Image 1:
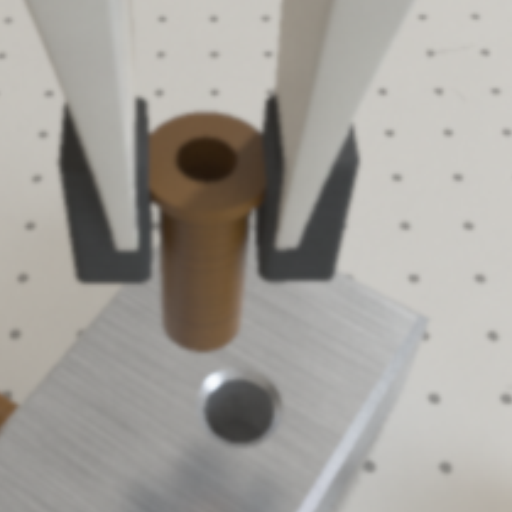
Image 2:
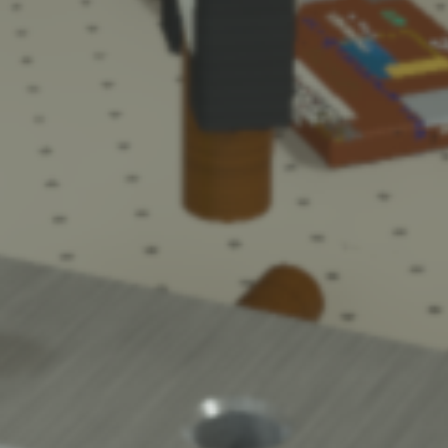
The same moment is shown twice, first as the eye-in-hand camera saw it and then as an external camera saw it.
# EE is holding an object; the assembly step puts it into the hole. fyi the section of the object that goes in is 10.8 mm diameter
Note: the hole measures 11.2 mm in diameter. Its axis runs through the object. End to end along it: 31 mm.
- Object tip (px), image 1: [201, 317]
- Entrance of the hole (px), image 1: [239, 407]
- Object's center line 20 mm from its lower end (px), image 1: [204, 224]
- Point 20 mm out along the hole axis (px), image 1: [243, 343]
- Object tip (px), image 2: [226, 202]
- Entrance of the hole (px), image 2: [236, 425]
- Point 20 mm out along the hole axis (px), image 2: [235, 279]
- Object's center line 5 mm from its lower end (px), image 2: [227, 164]
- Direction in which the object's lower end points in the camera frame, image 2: [-0.02, 0.85, 0.53]
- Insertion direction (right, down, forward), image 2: [0.01, 0.86, 0.51]
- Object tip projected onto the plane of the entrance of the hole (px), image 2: [228, 401]
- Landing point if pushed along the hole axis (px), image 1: [201, 407]

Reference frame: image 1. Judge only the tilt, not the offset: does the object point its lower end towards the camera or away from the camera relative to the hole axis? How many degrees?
1° towards

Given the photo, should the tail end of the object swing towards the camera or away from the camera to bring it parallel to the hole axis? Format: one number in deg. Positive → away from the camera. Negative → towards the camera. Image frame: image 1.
-1
